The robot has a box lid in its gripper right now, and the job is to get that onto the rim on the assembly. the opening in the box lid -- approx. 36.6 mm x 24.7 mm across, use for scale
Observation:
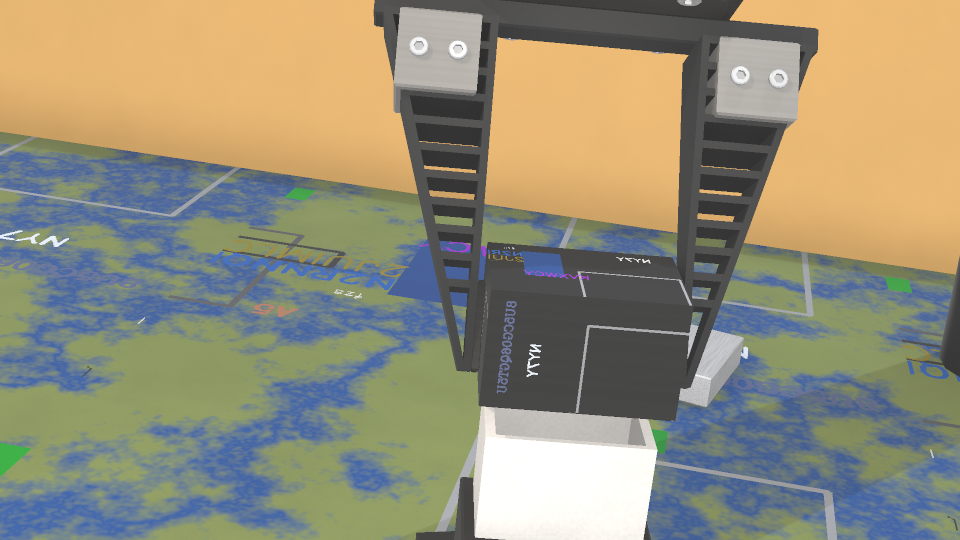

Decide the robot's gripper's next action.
It's lined up and straight, so slide it straight on.
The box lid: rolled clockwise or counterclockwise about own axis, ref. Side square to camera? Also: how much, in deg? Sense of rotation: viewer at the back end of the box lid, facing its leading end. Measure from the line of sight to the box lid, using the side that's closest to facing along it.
Counterclockwise, 7.8°
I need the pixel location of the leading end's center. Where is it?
[571, 384]
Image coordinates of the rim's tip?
[567, 417]
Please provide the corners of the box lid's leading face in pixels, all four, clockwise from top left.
[476, 350], [656, 365], [675, 422], [478, 406]
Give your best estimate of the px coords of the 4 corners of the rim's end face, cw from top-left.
[483, 387], [642, 400], [657, 450], [485, 436]
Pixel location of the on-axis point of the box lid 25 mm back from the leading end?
[586, 272]
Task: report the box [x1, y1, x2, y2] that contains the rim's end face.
[483, 387, 657, 450]
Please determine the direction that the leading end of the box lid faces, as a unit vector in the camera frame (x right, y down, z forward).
[-0.09, 0.93, 0.35]
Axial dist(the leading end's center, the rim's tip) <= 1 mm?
No
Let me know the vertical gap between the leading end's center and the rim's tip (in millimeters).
7.6 mm
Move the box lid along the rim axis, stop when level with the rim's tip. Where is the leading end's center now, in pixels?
[567, 417]
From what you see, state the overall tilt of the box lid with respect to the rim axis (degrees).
0.0°
